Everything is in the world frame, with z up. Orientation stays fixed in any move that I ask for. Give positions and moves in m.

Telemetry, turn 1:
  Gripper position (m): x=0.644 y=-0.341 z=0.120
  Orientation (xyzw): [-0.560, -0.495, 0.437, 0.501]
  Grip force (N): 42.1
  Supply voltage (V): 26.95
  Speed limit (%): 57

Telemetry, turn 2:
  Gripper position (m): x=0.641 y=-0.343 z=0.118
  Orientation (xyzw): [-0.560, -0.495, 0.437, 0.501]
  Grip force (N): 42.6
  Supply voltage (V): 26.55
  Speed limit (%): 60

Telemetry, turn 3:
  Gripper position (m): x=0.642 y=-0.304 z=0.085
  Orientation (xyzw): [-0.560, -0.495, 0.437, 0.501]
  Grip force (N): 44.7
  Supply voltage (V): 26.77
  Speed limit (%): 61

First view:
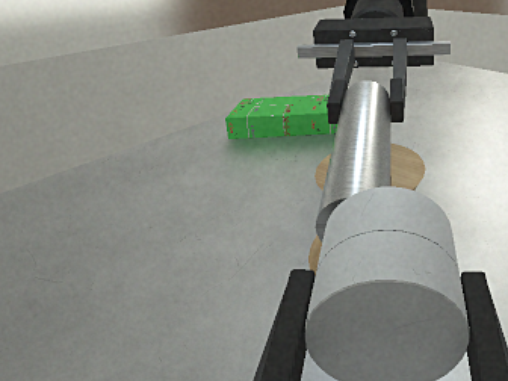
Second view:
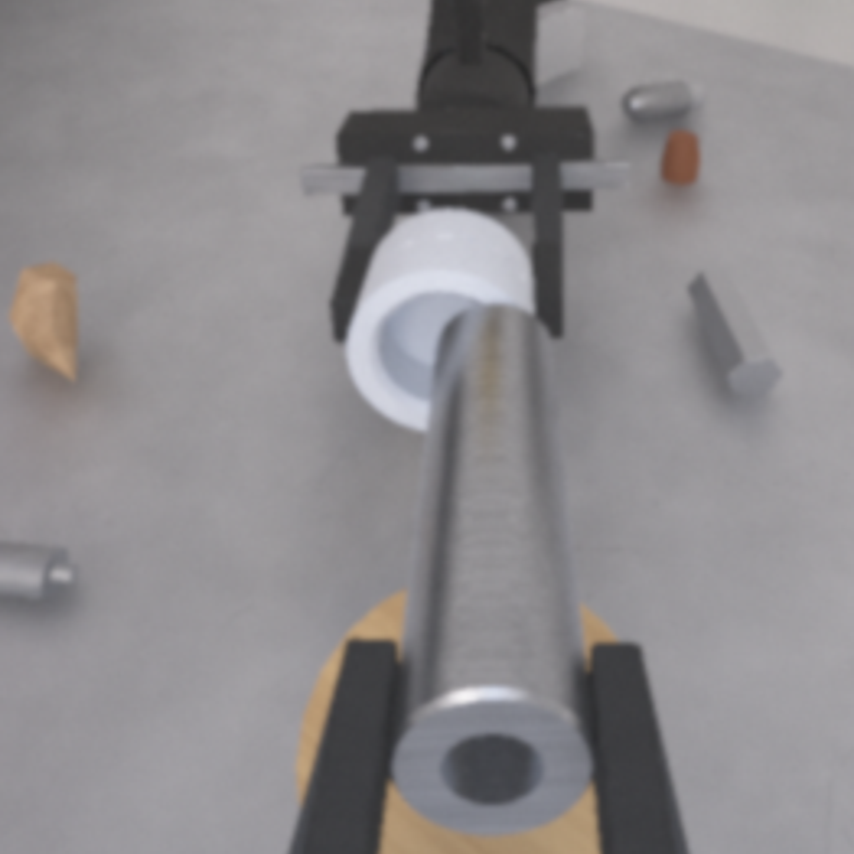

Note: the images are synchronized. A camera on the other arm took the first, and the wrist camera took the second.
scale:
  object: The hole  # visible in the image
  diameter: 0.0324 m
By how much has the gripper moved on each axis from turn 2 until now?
x=0.001 y=0.039 z=-0.033
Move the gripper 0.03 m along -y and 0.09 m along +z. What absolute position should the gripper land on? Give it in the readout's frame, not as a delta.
x=0.642 y=-0.334 z=0.175
